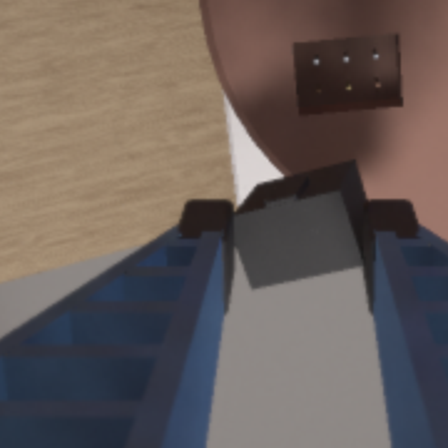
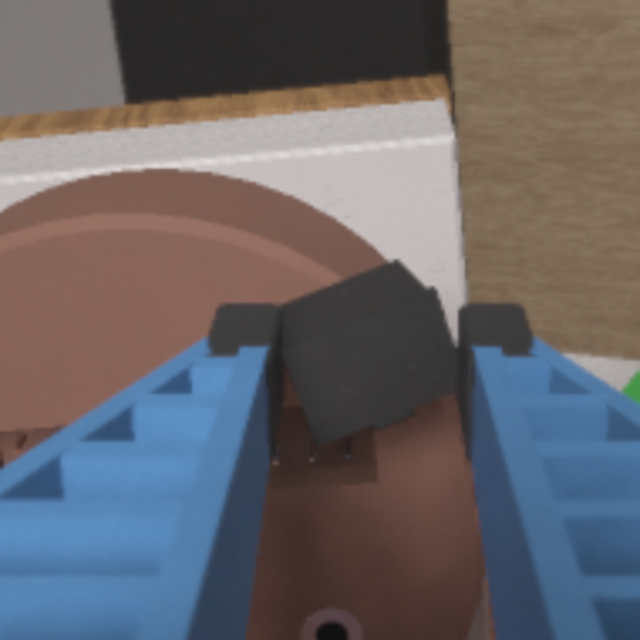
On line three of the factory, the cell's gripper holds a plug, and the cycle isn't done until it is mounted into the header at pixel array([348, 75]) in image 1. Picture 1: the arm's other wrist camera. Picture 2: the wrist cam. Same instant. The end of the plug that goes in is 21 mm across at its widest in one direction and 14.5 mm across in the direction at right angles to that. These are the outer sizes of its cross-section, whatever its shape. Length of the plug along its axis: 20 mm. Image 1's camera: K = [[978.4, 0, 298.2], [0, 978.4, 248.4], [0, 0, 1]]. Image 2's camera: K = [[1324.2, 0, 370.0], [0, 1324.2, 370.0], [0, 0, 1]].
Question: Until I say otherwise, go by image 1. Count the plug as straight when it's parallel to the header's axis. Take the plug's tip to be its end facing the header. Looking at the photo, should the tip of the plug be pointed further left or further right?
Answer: It should be pointed further left.

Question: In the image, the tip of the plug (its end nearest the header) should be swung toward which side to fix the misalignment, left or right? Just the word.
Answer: left

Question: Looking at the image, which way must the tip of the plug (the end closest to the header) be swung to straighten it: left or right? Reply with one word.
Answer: left

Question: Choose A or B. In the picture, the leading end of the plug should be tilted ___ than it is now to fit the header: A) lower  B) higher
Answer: A

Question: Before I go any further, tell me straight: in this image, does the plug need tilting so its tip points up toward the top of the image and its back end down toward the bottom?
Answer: No

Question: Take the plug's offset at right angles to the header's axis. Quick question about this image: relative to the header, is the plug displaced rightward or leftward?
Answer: It's displaced leftward.

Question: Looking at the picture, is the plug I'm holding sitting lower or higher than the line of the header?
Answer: lower

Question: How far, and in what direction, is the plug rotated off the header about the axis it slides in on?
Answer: 13 degrees counterclockwise

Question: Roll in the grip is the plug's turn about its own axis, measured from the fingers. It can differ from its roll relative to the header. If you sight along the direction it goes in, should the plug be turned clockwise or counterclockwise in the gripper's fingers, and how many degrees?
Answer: Clockwise, 18 degrees
